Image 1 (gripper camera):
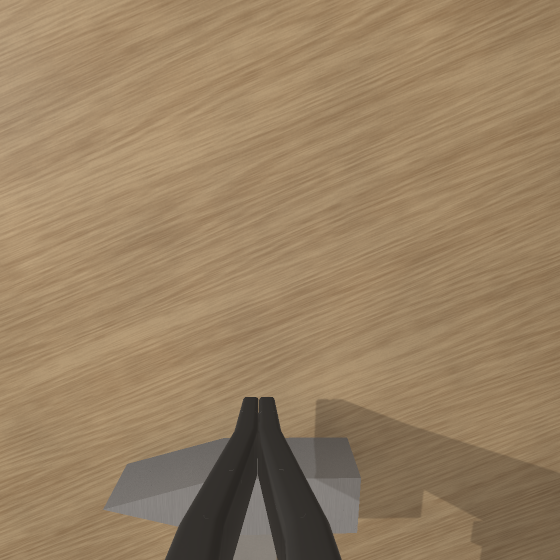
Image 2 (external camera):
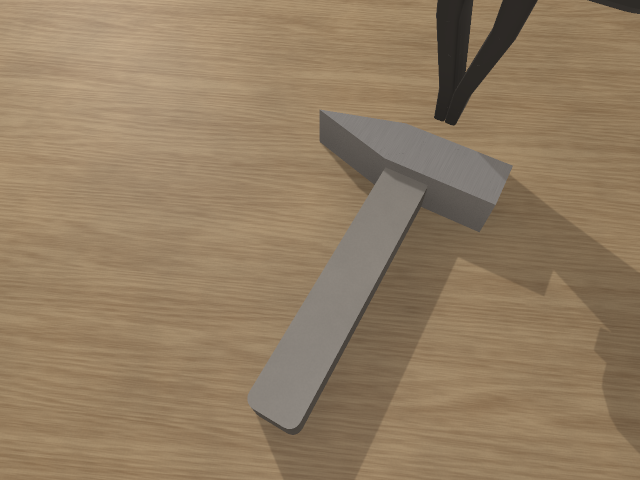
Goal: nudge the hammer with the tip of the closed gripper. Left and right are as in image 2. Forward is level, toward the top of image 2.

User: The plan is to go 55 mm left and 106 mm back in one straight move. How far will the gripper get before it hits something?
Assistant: About 16 mm
